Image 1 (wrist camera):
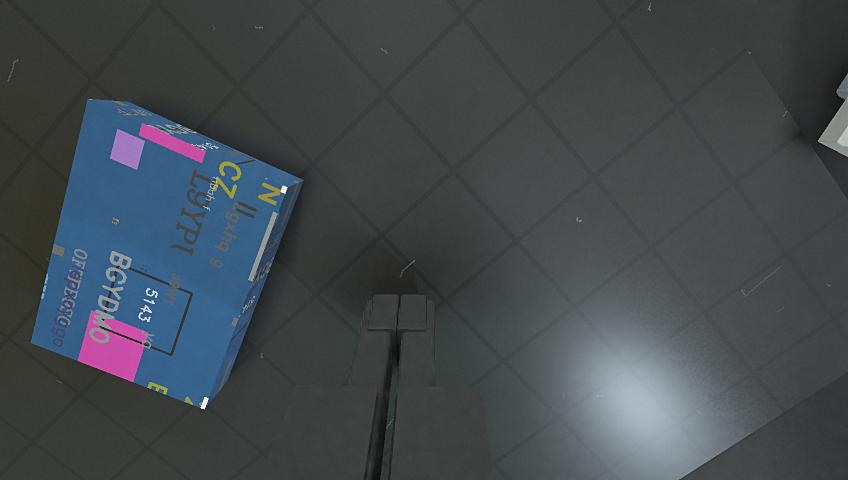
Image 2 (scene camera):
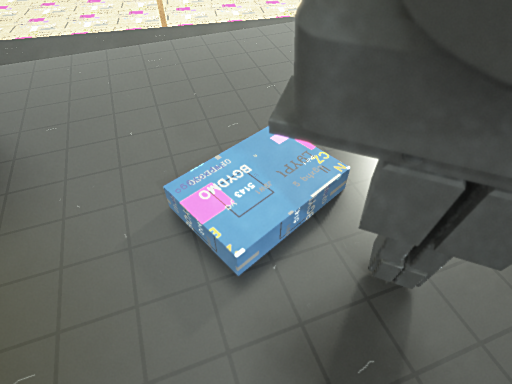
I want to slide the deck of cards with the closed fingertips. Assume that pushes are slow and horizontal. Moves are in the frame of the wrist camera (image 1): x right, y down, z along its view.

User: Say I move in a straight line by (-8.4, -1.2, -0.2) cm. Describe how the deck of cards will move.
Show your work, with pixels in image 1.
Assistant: The push goes from (400, 317) to (156, 282).
In image 1, it goes mostly left.
The center of mass is at (167, 261). Projected to the push's height, it's at (171, 259).
The push's line passes below the center of mass.
Pushing left, below the center of mass, turns it clockwise.
Answer: It slides, and turns clockwise by about 15° (seen from above).
